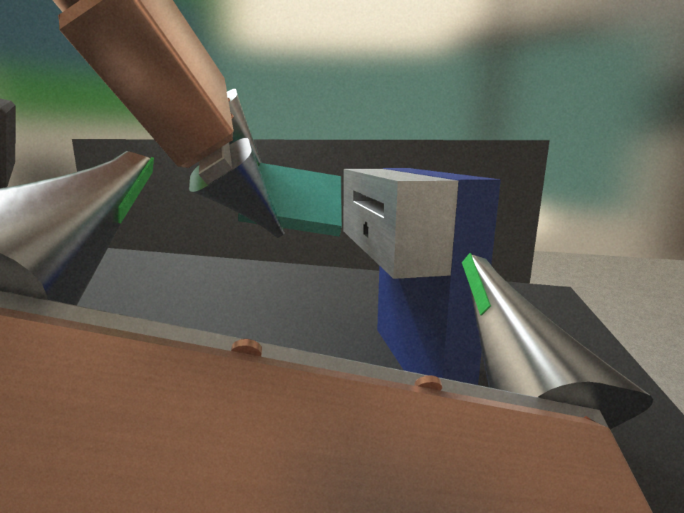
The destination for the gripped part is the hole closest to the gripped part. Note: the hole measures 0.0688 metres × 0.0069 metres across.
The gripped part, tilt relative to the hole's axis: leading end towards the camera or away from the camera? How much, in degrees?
Towards, 7°
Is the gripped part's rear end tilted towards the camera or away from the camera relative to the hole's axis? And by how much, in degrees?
Away, 7°
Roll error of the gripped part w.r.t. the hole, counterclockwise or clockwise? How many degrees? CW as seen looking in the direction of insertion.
Clockwise, 19°
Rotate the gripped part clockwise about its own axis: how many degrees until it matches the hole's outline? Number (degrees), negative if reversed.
-19
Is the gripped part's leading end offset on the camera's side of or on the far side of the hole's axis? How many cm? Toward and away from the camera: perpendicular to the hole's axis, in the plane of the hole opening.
Unclear from this view: somewhere between 0.40 cm to the camera's side and 0.70 cm to the far side. I'd look again from closer, or from another side.
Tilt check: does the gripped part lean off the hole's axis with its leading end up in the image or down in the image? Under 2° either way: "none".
Down
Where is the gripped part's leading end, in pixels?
(340,203)
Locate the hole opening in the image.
(366,202)
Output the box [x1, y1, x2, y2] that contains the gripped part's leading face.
[339, 176, 341, 236]
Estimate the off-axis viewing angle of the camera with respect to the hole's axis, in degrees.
75°
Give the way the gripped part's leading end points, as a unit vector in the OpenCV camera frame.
[0.98, 0.14, 0.10]
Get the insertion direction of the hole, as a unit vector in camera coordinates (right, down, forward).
[0.98, -0.04, 0.20]
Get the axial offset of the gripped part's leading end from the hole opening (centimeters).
1.62 cm
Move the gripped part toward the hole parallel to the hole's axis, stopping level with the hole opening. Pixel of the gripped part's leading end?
(366,202)
